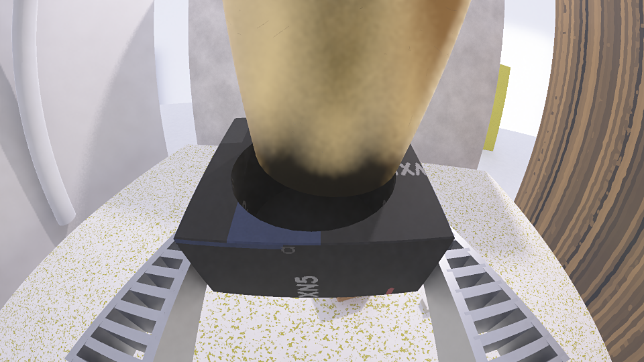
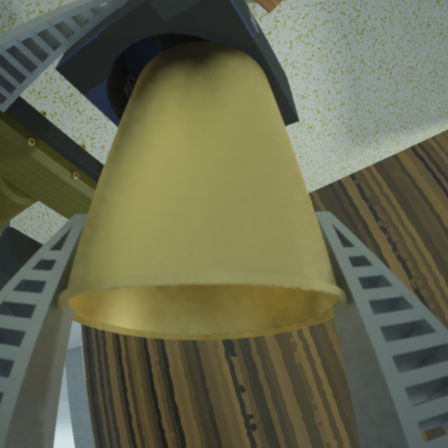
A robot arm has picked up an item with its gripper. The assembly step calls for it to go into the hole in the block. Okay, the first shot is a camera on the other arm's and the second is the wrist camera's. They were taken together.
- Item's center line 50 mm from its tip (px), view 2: (201, 204)
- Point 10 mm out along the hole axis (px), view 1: (312, 140)

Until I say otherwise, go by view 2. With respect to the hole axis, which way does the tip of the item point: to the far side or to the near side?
Near side
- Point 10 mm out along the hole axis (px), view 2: (173, 110)
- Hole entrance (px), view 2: (175, 95)
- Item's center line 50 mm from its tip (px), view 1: (342, 4)

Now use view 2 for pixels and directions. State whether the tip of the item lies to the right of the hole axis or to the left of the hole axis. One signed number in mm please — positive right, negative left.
11.3

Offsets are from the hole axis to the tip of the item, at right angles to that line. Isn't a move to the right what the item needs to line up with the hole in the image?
No
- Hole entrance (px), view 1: (312, 164)
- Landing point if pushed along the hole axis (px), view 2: (202, 94)
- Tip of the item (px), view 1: (328, 144)
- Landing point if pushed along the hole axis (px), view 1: (328, 149)
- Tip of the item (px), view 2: (202, 97)

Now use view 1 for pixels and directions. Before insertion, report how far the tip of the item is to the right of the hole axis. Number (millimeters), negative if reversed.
5.5

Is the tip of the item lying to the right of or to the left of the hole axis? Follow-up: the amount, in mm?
Right, 5.5 mm
